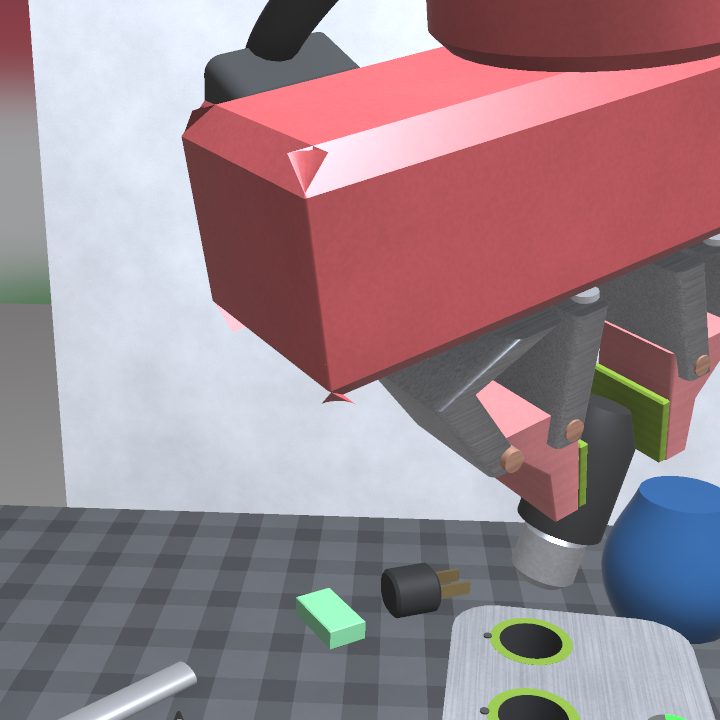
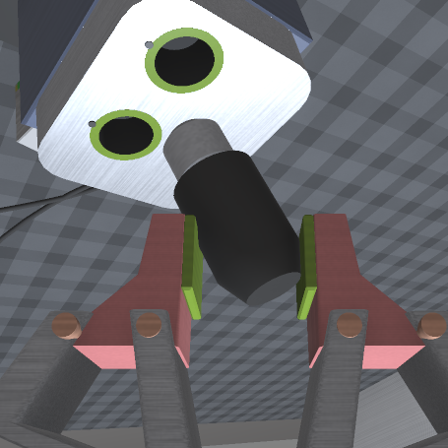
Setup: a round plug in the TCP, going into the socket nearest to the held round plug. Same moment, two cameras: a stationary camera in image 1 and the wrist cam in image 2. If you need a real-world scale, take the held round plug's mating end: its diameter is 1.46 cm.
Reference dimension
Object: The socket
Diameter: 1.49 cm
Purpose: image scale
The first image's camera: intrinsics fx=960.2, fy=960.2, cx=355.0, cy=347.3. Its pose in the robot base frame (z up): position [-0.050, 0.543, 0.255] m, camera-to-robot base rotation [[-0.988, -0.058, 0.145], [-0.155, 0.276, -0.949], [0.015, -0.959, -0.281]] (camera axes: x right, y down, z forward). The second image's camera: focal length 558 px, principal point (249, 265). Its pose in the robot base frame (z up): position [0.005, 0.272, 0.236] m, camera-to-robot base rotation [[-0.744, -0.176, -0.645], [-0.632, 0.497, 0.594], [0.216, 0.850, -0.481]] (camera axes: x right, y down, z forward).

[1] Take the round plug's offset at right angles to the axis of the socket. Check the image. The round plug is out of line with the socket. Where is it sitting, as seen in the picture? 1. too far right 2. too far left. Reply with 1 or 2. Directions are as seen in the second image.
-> 2
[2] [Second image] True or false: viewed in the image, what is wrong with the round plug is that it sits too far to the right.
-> False
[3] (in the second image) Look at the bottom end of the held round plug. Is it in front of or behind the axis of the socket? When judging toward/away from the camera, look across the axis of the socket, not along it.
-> Behind
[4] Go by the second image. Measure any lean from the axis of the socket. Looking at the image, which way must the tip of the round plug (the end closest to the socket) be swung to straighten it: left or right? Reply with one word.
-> right
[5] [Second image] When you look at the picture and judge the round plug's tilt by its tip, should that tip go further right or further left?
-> The tip should go further right.
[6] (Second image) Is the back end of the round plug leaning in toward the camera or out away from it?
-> away
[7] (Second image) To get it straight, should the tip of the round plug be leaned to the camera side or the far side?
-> Lean it 6.9° to the far side.
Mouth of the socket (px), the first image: (530, 640)
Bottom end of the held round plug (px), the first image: (539, 578)
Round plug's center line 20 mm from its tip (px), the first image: (567, 499)
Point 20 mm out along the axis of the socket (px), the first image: (536, 565)
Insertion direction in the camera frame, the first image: [-0.01, 0.96, 0.28]
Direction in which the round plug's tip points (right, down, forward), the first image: [-0.27, 0.93, 0.23]
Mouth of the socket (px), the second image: (184, 62)
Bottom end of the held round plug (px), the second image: (188, 134)
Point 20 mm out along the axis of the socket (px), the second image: (198, 121)
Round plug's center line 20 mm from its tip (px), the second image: (225, 201)
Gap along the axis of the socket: 19.6 mm
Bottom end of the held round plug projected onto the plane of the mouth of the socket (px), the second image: (175, 77)
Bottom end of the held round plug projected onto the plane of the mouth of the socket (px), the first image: (533, 652)
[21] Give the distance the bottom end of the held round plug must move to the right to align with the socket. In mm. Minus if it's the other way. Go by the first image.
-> -0.8
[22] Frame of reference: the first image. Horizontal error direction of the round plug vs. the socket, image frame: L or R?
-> R
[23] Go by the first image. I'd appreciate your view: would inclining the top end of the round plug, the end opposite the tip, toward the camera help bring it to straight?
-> Yes
